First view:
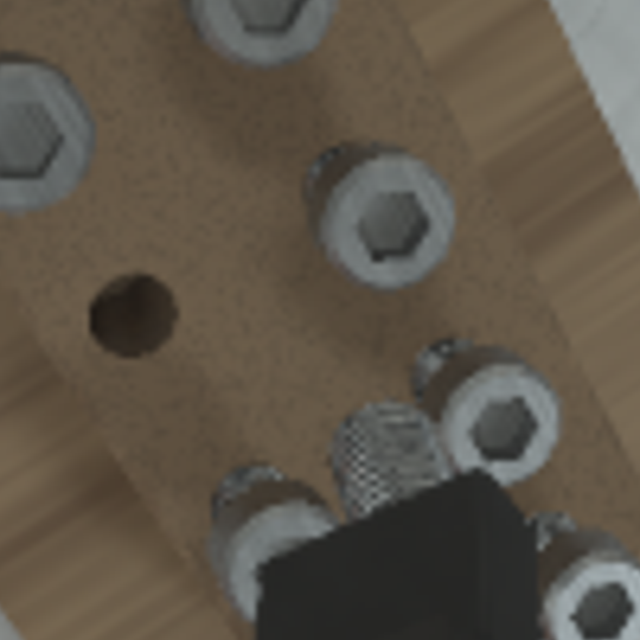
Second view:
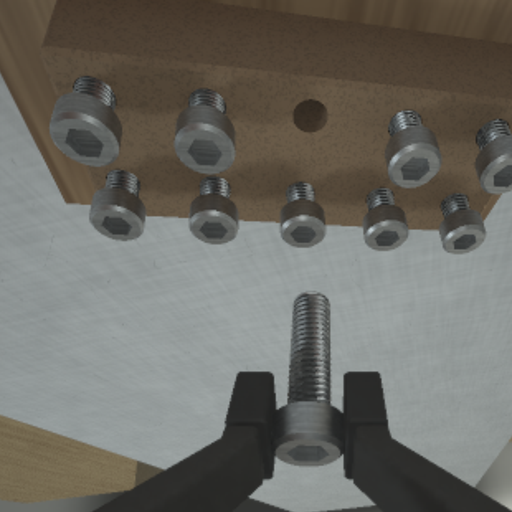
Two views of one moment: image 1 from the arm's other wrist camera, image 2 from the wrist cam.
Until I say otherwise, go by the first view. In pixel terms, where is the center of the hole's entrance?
[133, 315]

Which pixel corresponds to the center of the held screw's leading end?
[382, 446]

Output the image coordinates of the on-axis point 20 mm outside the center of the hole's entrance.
[165, 373]

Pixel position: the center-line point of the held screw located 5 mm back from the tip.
[393, 478]

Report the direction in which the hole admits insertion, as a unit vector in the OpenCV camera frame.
[-0.34, -0.24, 0.91]

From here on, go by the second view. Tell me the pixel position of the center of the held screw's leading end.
[311, 303]

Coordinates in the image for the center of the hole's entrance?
[310, 116]

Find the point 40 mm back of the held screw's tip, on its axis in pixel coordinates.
[308, 440]

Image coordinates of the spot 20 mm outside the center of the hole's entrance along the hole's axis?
[315, 165]

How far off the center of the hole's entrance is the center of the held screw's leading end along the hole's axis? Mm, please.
56.3 mm

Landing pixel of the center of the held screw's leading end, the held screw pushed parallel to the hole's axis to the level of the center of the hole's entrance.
[299, 154]

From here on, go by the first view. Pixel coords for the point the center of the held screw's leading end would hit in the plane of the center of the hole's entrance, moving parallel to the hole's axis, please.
[239, 268]

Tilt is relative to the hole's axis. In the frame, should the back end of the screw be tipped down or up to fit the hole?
up

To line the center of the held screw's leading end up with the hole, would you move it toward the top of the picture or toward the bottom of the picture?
Down

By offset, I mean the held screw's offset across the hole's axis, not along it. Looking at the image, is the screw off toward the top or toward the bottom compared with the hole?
It's off toward the top of the image.

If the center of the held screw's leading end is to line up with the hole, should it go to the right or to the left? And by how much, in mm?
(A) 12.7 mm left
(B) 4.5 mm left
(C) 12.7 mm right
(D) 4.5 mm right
A

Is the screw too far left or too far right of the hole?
right

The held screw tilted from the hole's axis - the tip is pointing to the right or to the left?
Right

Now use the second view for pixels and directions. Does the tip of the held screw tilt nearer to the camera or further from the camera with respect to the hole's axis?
Further

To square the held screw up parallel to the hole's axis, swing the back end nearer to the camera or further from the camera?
Further
